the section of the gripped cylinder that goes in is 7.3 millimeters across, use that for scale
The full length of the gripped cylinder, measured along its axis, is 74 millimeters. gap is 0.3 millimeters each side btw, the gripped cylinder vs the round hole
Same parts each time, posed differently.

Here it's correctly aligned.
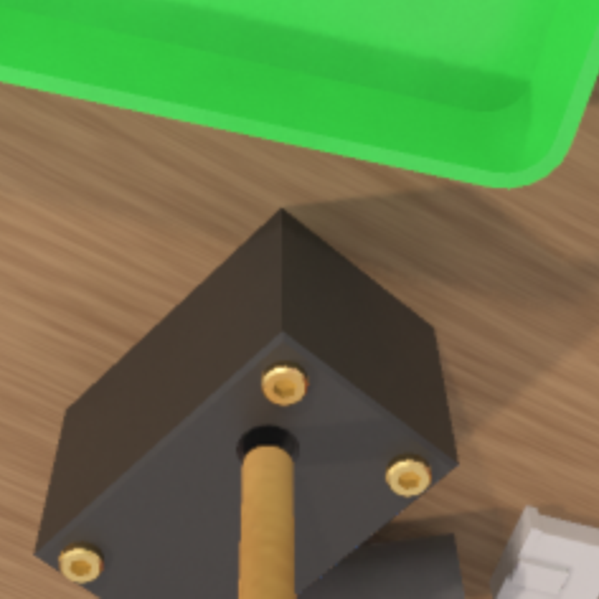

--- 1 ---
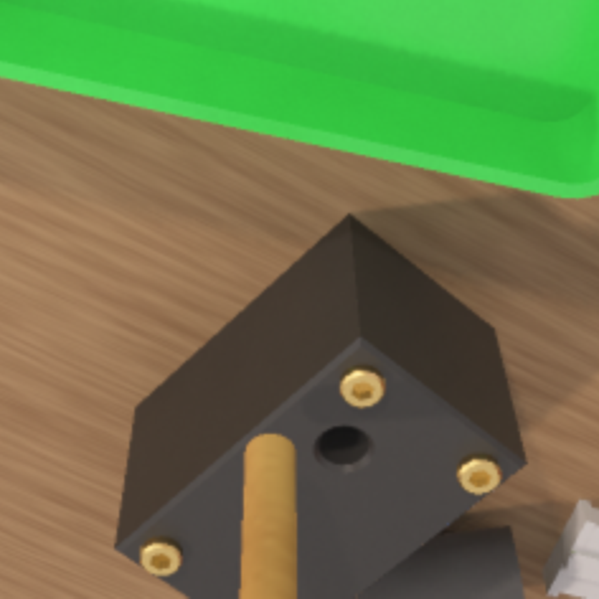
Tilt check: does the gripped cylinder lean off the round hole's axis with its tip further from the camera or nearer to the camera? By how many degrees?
2° nearer
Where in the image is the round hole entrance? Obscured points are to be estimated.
(343, 449)

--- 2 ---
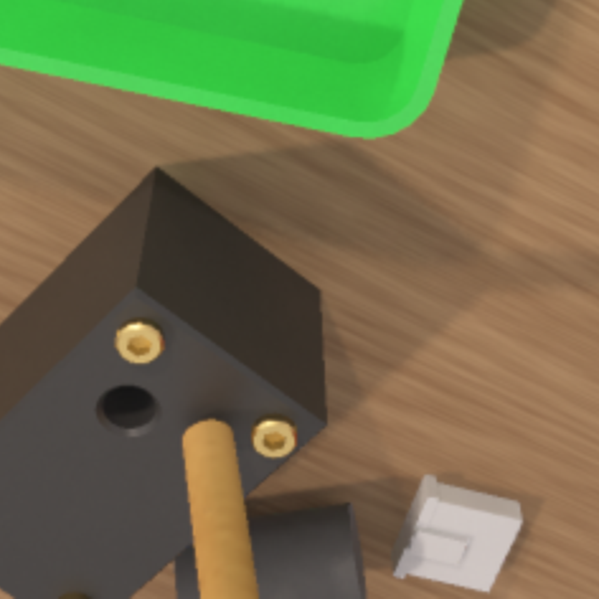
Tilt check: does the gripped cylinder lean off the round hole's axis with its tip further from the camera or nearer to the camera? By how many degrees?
6° nearer
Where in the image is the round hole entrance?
(128, 411)

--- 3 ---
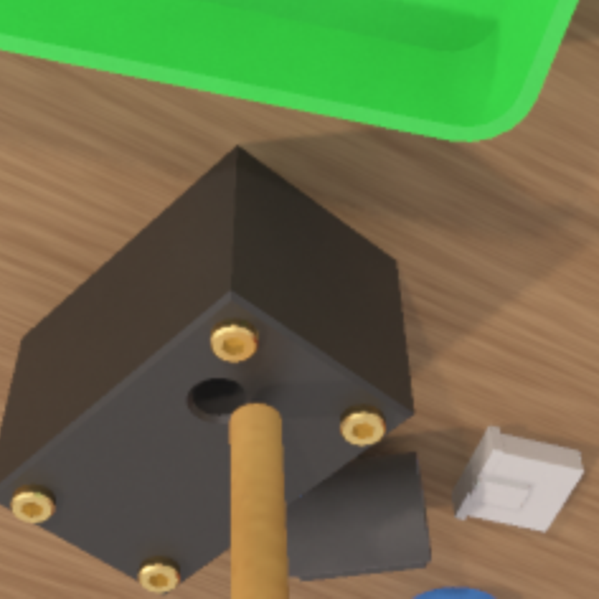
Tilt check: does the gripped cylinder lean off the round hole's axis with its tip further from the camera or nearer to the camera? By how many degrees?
3° nearer
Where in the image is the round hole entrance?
(218, 401)

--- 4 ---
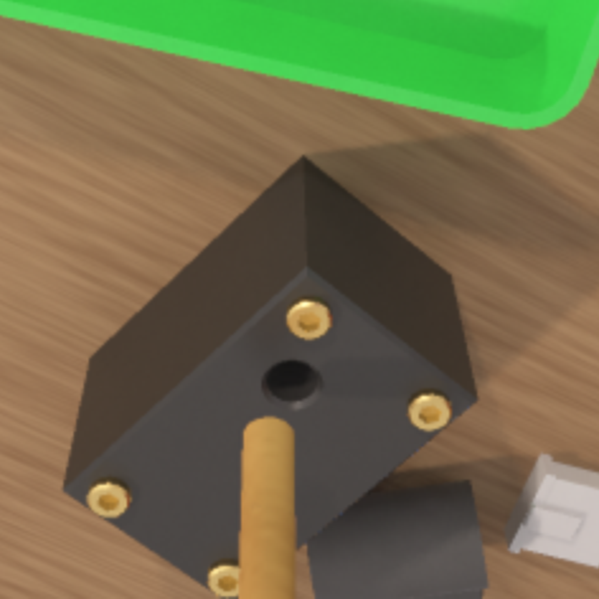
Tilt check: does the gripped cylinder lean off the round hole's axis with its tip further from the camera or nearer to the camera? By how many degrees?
7° nearer
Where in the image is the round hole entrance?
(292, 384)

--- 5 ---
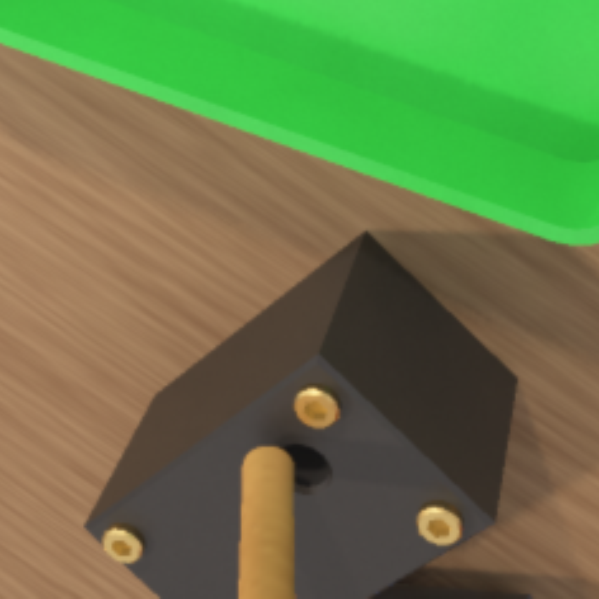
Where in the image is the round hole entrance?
(301, 469)

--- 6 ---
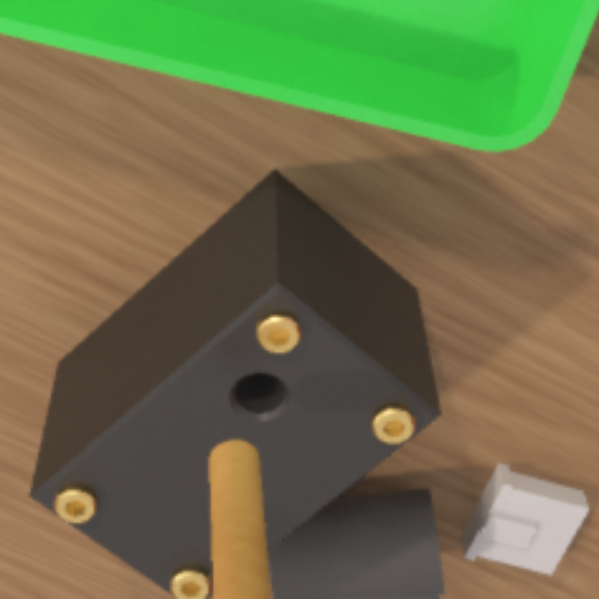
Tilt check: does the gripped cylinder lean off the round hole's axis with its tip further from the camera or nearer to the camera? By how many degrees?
1° nearer
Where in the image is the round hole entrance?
(260, 397)

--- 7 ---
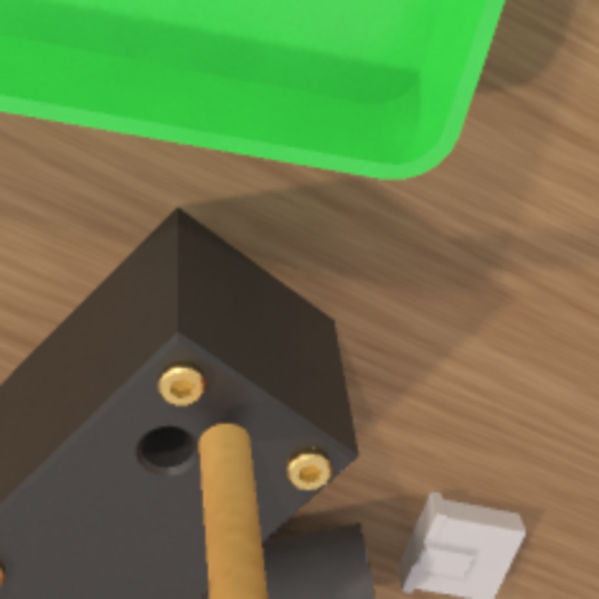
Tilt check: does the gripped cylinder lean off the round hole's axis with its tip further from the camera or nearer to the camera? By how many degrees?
5° nearer
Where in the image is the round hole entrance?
(167, 451)
